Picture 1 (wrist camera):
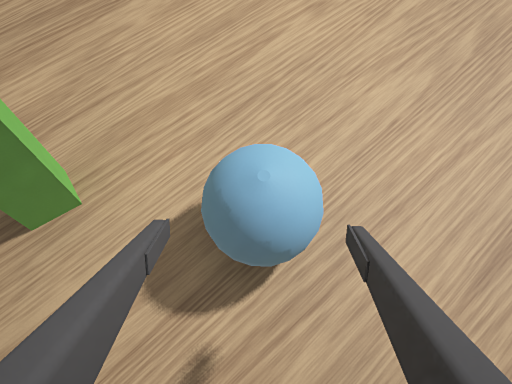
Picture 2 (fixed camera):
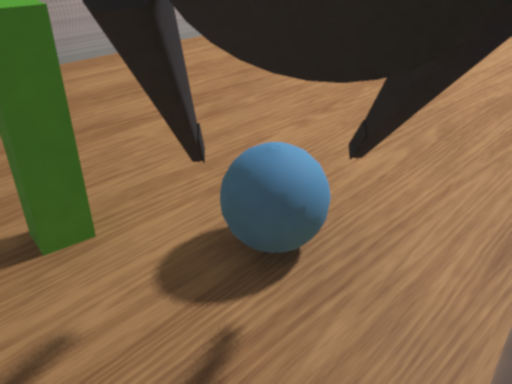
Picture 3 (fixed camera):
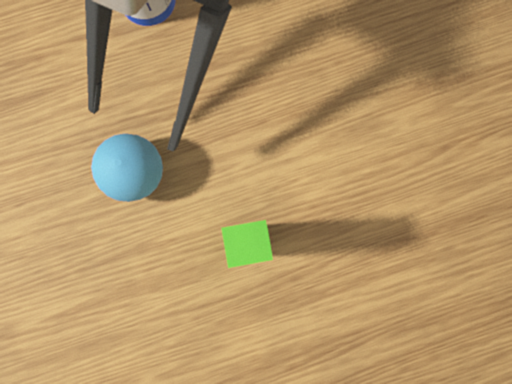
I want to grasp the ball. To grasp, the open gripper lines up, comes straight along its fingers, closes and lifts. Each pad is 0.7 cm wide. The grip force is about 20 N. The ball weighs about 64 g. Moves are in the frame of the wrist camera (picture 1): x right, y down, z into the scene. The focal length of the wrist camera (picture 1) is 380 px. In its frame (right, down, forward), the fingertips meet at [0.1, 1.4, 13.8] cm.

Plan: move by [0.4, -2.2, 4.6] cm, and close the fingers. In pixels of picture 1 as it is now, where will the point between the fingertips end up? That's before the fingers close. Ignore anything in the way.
[265, 174]

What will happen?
It's held firmly, and lifts cleanly.

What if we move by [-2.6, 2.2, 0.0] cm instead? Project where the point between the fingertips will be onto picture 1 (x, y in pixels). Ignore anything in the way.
[185, 290]

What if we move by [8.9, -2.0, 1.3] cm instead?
[483, 177]

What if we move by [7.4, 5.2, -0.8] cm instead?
[474, 383]

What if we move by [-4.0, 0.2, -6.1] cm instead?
[59, 271]

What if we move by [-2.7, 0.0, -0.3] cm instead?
[180, 231]

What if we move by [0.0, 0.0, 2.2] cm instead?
[257, 225]

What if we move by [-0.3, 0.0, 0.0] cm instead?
[250, 230]
